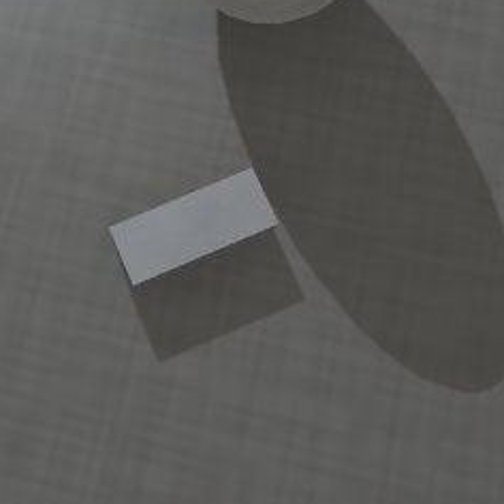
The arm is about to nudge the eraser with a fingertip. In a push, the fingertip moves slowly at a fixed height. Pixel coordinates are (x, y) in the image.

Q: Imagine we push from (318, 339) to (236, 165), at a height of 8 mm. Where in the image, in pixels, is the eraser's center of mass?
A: (192, 228)

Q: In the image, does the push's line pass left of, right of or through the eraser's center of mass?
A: Right of it

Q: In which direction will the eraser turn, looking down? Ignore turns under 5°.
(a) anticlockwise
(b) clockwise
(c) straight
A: a
